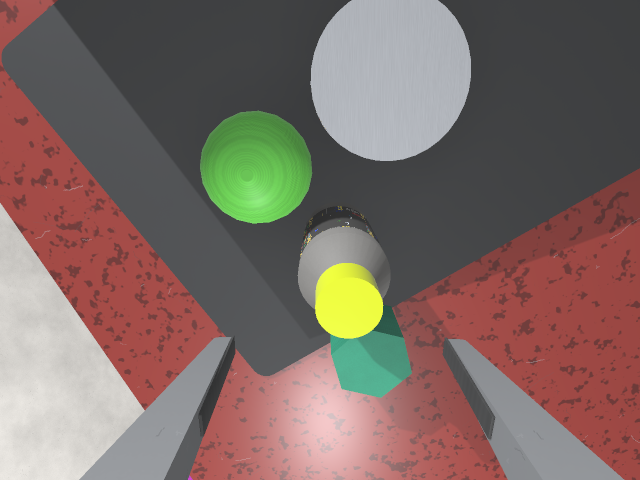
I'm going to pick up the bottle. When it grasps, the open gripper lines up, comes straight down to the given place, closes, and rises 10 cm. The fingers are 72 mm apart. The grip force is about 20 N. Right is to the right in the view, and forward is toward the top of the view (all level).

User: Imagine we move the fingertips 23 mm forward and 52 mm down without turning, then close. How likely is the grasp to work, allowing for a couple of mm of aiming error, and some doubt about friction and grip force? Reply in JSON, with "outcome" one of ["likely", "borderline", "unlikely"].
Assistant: {"outcome": "unlikely"}

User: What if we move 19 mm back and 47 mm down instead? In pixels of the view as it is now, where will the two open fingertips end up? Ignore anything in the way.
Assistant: (259, 323) and (408, 325)

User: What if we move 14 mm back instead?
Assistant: (237, 379) and (439, 380)

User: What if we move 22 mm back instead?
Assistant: (239, 397) and (437, 398)

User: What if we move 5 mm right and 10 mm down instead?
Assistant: (255, 328) and (448, 329)
